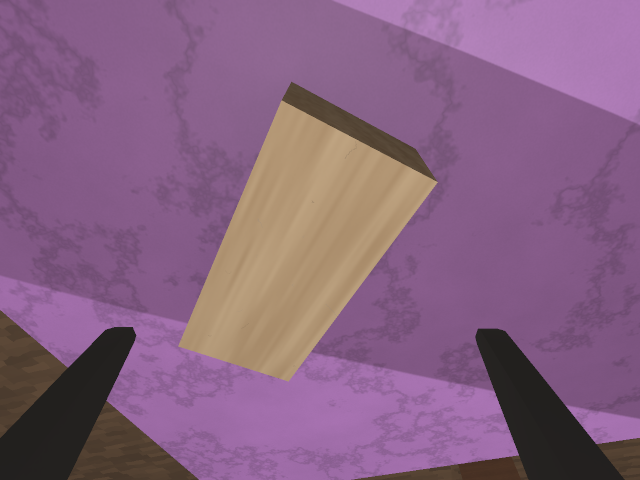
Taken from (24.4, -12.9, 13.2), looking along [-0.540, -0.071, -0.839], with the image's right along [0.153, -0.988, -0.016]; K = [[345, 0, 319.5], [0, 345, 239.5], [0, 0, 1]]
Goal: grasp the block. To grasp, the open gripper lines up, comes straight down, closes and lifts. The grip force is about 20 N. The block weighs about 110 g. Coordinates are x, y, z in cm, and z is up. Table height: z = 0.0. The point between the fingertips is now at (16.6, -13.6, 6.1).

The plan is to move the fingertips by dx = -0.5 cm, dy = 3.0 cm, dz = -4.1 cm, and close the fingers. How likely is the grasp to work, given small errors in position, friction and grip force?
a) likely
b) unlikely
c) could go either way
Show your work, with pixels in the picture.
Open fingertips: (106, 252) and (359, 252)
Their height above the table: 2.0 cm
Way in: a finger hits the block at (362, 267).
Answer: b
